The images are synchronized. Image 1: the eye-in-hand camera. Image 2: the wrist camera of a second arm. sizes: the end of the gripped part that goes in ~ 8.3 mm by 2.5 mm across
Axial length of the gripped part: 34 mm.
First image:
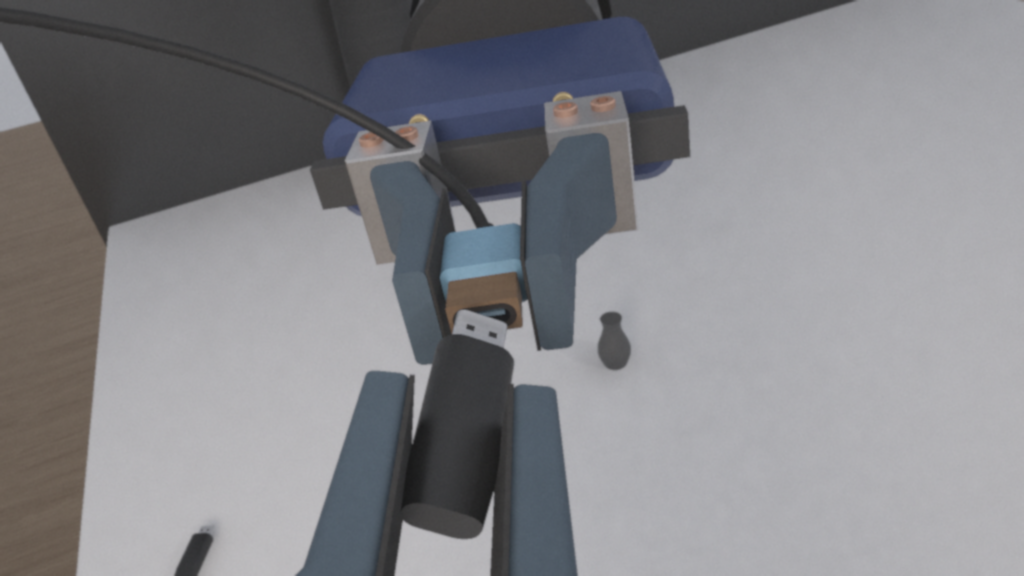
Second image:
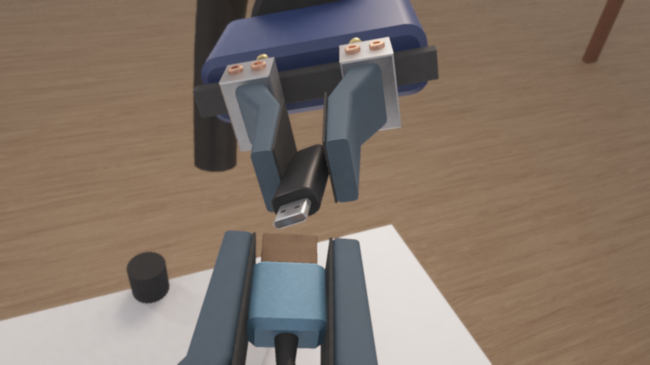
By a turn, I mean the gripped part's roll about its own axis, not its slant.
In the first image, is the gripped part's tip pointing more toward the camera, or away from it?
Away

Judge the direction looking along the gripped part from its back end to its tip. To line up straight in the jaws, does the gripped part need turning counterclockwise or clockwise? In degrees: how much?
Counterclockwise, 14°

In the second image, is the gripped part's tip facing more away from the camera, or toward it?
Toward

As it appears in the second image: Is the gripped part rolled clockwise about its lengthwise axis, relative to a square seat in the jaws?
No
